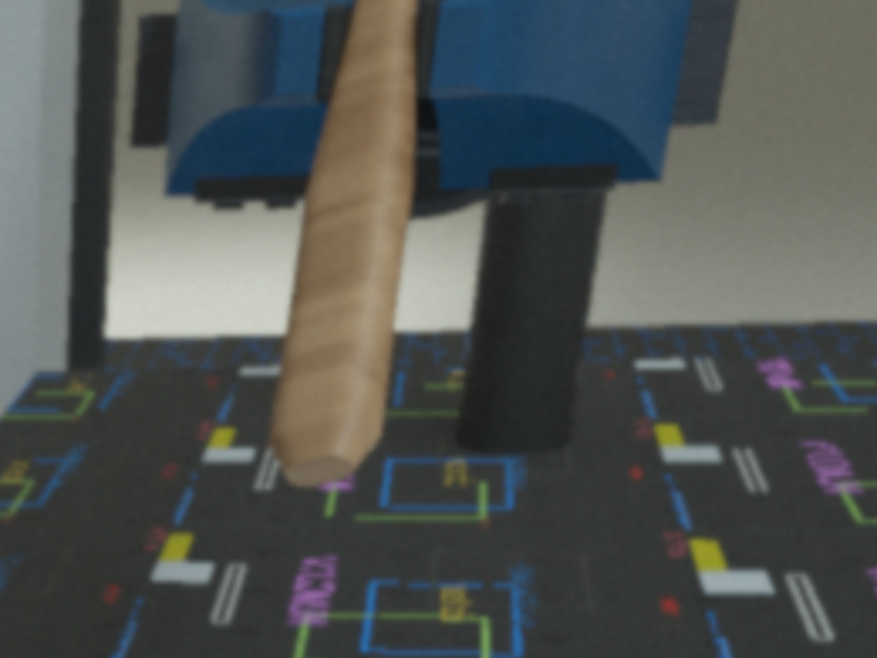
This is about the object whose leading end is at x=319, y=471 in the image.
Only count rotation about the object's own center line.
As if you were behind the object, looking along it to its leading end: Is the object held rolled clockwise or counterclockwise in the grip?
Clockwise
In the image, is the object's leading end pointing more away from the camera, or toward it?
Toward
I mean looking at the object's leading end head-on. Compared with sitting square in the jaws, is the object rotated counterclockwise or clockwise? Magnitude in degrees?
Counterclockwise, 26°
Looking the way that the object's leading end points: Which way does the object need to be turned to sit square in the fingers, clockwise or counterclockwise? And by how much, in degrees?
Counterclockwise, 26°
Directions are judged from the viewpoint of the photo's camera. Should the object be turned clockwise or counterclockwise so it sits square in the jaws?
Clockwise
